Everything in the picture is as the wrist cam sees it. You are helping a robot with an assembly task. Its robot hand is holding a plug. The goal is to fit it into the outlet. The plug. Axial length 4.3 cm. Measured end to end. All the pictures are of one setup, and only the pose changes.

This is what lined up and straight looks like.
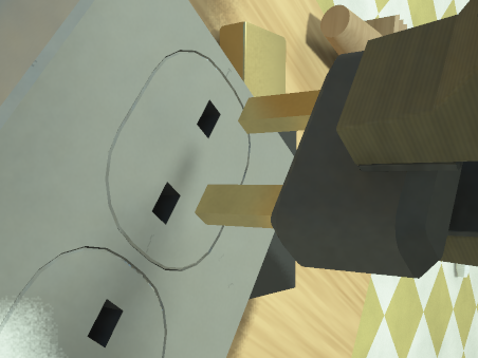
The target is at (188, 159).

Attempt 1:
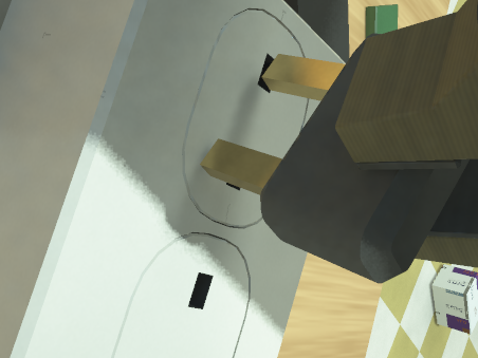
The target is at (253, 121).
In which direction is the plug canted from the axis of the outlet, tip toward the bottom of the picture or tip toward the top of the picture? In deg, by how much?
6° up
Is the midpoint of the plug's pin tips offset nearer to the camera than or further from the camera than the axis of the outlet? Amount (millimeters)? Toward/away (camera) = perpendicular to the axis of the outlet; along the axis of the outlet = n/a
6 mm nearer
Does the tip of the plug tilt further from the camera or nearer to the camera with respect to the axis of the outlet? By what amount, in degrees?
4° further
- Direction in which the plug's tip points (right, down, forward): [-0.70, -0.27, 0.66]

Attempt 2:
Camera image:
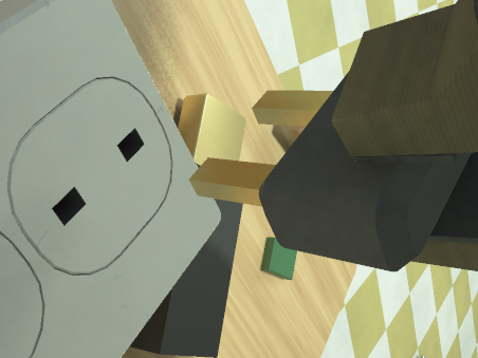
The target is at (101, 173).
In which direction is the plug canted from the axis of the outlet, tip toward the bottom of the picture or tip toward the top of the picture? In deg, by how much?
6° up
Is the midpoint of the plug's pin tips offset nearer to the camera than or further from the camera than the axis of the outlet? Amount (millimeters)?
7 mm further
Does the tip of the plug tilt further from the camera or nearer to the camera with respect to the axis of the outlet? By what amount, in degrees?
3° further
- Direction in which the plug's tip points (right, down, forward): [-0.77, -0.11, 0.63]

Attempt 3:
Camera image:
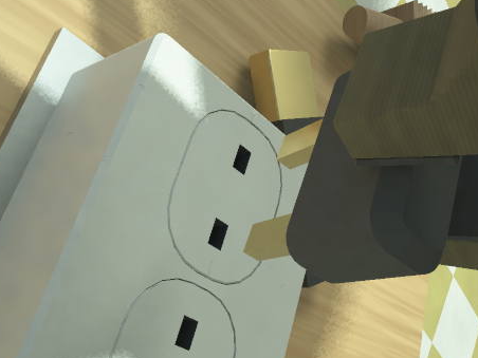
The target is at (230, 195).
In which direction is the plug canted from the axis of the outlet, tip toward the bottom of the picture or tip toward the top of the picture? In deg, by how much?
8° down
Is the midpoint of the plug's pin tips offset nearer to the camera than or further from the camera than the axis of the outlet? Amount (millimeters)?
15 mm nearer
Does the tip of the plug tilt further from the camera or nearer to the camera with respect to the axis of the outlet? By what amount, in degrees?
11° further
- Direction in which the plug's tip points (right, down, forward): [-0.54, 0.22, 0.82]

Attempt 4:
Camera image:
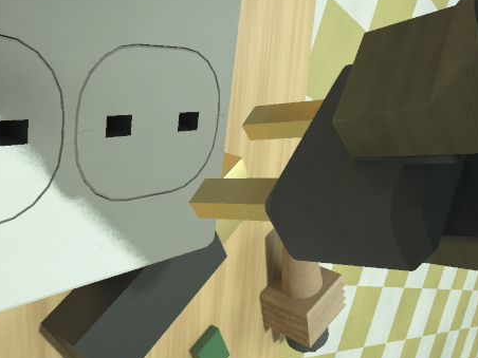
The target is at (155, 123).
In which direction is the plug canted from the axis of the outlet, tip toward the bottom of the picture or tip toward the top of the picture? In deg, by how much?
15° down
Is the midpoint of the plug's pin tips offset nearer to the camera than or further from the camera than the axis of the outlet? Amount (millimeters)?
8 mm nearer
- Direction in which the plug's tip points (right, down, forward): [-0.80, 0.00, 0.60]

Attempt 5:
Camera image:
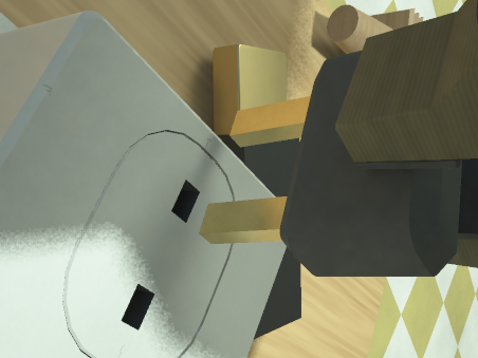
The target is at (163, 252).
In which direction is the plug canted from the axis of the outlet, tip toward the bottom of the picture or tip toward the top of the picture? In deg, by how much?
8° down
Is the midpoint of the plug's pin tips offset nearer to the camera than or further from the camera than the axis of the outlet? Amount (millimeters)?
8 mm further
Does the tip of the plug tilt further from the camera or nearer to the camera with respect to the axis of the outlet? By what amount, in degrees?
4° nearer
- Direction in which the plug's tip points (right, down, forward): [-0.82, 0.10, 0.57]

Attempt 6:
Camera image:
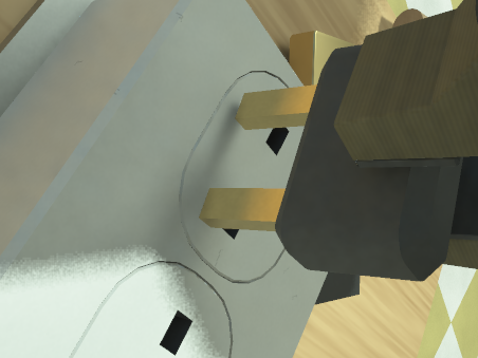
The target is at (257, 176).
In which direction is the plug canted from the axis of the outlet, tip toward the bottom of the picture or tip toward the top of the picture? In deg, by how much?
2° down
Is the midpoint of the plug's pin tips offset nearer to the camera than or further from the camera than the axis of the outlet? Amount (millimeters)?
12 mm nearer
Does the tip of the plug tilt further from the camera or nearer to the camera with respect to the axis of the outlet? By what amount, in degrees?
7° nearer
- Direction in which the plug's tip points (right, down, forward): [-0.80, 0.00, 0.60]

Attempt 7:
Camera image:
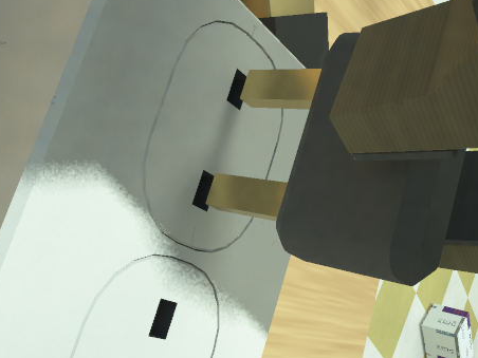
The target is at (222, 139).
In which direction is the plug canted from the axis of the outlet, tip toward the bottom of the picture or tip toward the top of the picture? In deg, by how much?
0°
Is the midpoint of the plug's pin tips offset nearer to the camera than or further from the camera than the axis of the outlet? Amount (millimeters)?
0 mm
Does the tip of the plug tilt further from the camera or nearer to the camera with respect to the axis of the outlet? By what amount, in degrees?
0°
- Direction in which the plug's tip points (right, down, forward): [-0.77, -0.11, 0.63]
